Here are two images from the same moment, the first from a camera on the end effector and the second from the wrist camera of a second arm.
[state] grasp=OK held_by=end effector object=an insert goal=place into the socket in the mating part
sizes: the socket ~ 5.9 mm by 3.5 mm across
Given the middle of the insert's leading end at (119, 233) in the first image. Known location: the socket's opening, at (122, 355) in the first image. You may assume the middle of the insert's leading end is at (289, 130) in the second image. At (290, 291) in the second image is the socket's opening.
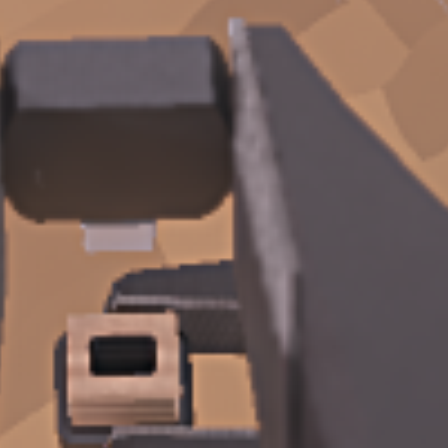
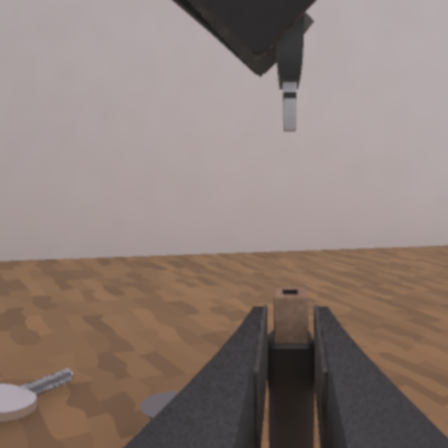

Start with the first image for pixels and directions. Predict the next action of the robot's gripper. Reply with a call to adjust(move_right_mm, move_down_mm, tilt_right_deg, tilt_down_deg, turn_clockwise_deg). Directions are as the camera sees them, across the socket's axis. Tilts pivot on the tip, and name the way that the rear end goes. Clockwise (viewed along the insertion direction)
adjust(0.0, 0.0, 0, 0, 0)
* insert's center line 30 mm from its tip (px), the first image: (114, 77)
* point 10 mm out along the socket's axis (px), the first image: (121, 326)
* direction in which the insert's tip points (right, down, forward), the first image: [0.02, 0.50, 0.87]
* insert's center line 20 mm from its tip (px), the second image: (289, 33)
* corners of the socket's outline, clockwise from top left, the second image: (282, 289), (297, 289), (298, 294), (282, 294)
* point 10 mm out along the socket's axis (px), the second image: (290, 248)
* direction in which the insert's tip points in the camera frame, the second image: [0.00, 0.99, 0.16]
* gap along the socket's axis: 36 mm
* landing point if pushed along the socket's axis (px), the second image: (290, 291)
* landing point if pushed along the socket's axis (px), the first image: (122, 355)
